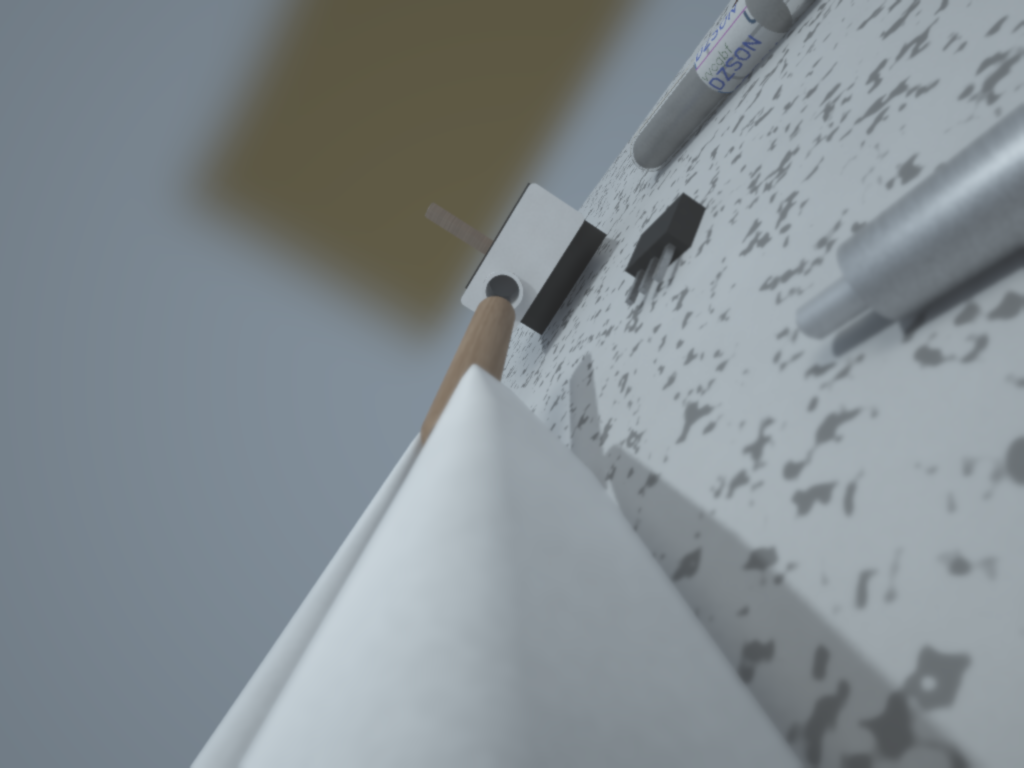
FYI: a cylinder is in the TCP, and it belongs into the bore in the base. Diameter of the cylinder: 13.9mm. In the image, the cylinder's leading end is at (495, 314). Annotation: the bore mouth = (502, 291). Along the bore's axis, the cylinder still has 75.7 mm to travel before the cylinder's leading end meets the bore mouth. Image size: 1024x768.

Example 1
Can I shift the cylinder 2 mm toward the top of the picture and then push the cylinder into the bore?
Not yet. That move goes the wrong way. Swing the cylinder's back end 4° to the right and 7° toward the top of the picture, pivoting on its tip. Move the cylinder 2 mm toward the bottom of the picture. Then guide it straight in.
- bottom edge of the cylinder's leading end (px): (496, 327)
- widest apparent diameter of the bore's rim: 34 px
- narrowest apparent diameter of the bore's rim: 34 px
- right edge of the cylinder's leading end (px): (510, 314)
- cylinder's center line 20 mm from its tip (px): (489, 332)
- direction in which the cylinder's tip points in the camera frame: [0.05, -0.38, 0.92]
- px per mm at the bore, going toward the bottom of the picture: 2.1
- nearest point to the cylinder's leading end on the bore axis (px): (497, 319)
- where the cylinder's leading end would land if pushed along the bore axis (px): (501, 287)
